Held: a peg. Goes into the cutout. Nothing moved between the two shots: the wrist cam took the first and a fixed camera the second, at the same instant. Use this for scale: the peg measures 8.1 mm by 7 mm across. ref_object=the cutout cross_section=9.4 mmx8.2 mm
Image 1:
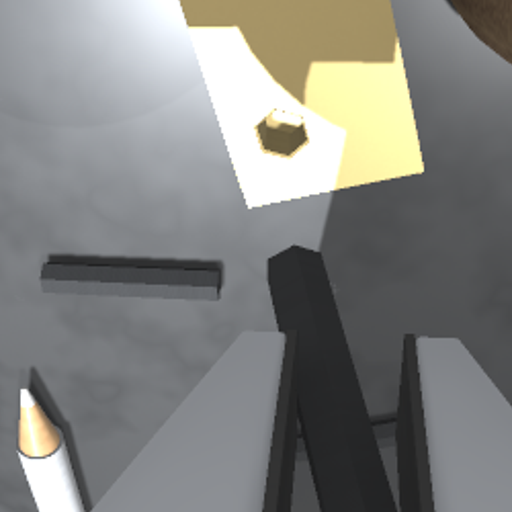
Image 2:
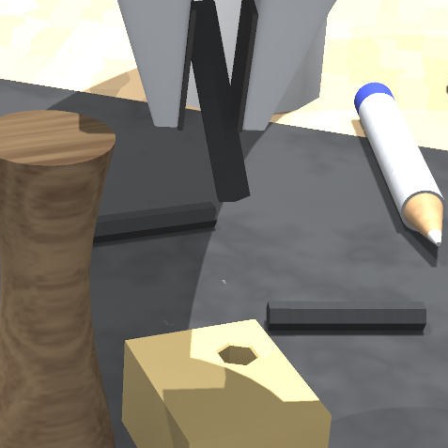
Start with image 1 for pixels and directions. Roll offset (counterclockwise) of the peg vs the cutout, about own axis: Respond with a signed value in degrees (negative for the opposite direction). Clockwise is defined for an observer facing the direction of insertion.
-15

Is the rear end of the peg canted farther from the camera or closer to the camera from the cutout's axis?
Farther

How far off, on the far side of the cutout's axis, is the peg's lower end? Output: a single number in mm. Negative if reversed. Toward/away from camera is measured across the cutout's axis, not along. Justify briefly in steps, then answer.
Image 1: tip at (294, 266), cutout at (281, 134)
Image 2: tip at (233, 196), cutout at (237, 353)
Let g be the gap along the axis, d the offset away from image 1's camera, and s the offset to the right in image 1
s ≈ 3.8 mm
In image 1 it looks 16.8 mm out along the axis: 0.44 g + 0.9 d - 0.03 s = 16.8
In image 2 it looks 34.5 mm out along the axis: 0.85 g + 0.53 d - 0.05 s = 34.5
Solving: g = 41.9 mm, d = -1.7 mm
Final answer: -1.7

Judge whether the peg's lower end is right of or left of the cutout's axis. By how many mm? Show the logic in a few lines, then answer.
Tip at (294, 266), cutout at (281, 134)
Gap along the axis ≈ 42.3 mm
Pushed straight in, it lands at (304, 126)
Its miss has a component of 21.3 px right
Scale that way ≈ 5.61 px/mm
Offset = 21.3 / 5.61 = 3.8 mm
Final answer: 3.8 mm right

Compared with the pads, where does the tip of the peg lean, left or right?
Left

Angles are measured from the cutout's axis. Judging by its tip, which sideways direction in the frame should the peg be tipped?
Right

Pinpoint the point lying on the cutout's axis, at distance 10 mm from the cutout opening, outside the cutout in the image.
(278, 160)

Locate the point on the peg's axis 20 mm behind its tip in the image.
(326, 392)

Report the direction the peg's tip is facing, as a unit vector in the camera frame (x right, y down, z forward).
[-0.25, -0.73, 0.64]

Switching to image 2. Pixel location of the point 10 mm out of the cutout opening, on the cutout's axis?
(240, 317)

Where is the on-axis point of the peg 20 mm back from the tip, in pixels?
(217, 110)

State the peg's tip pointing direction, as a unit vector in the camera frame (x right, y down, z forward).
[0.17, 0.94, 0.29]

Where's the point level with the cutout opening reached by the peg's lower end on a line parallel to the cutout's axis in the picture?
(222, 357)

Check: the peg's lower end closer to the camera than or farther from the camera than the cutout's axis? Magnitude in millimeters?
2.3 mm closer
